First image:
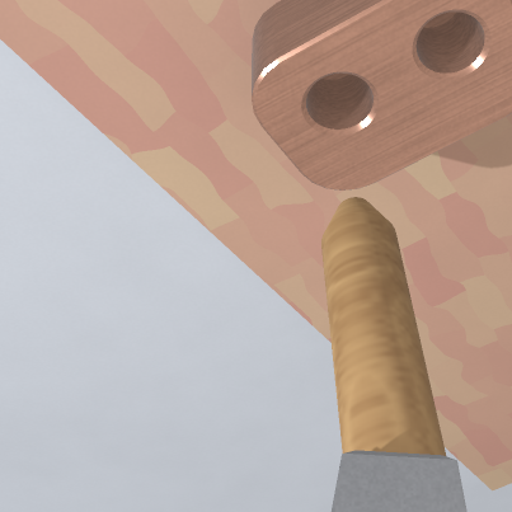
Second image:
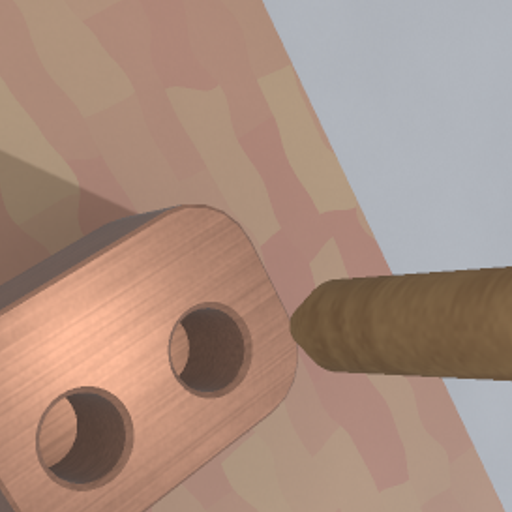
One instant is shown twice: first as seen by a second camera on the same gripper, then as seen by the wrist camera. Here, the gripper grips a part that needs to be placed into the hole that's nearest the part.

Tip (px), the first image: (354, 209)
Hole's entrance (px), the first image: (340, 104)
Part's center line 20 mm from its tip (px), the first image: (368, 299)
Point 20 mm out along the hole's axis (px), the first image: (351, 167)
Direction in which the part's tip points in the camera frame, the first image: [-0.15, -0.59, 0.79]
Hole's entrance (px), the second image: (211, 350)
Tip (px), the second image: (306, 326)
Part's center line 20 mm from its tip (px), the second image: (397, 325)
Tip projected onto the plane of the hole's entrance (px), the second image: (212, 327)
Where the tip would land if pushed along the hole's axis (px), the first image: (339, 119)
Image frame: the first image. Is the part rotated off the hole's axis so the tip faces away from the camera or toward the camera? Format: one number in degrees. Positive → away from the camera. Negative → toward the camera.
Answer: 0
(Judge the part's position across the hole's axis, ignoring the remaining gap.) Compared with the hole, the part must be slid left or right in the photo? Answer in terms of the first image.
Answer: Right
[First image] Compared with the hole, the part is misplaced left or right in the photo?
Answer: Left
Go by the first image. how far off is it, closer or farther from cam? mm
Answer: farther, 3.7 mm
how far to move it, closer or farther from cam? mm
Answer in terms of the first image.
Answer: closer, 3.7 mm
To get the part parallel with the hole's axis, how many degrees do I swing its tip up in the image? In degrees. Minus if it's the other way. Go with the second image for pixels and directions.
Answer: 0
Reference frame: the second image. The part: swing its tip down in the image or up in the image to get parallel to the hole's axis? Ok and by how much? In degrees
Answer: 0°
